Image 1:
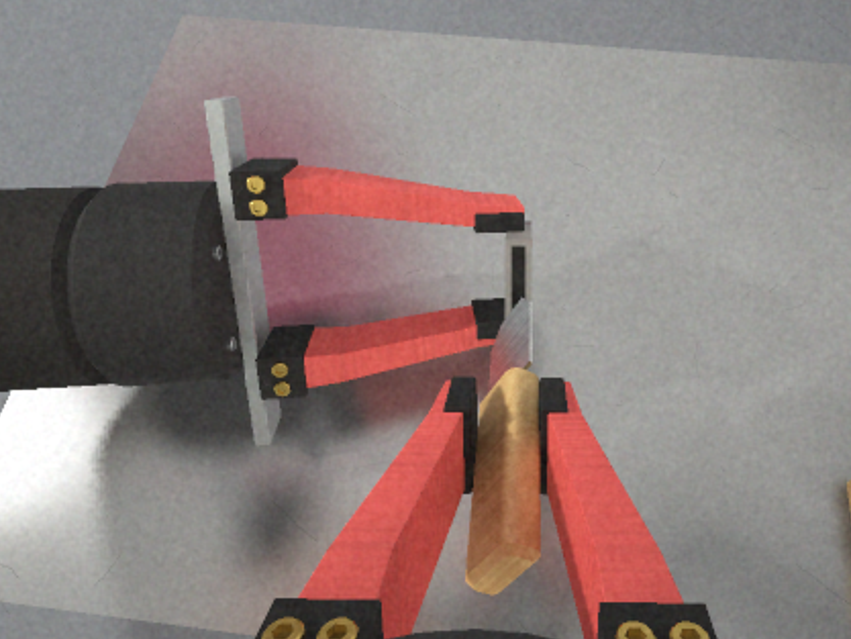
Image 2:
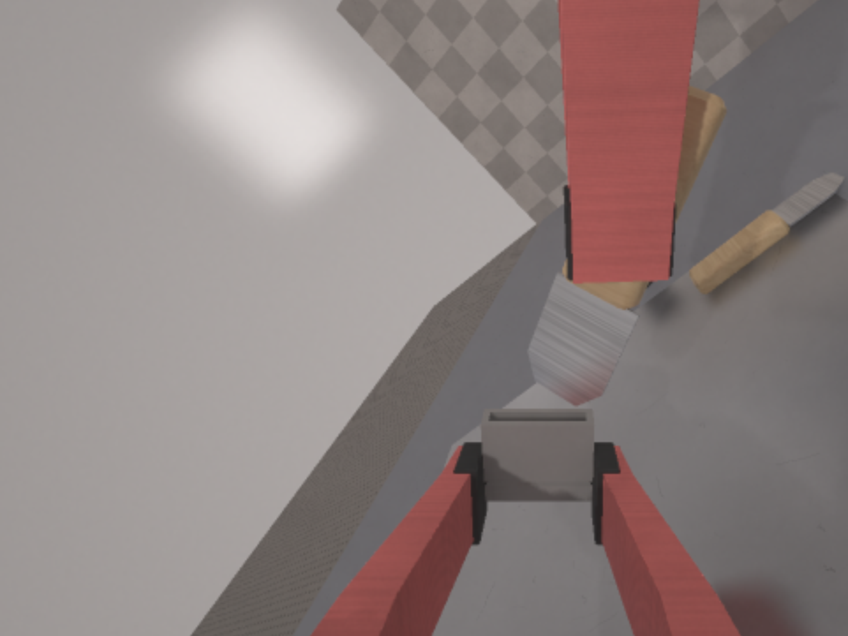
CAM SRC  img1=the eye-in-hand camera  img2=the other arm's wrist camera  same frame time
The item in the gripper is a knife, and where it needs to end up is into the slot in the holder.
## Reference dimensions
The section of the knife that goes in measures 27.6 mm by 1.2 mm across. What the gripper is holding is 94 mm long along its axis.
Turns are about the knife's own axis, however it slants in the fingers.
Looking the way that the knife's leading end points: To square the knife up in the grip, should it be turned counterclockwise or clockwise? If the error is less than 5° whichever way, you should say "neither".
Counterclockwise
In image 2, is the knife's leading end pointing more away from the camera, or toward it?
Away
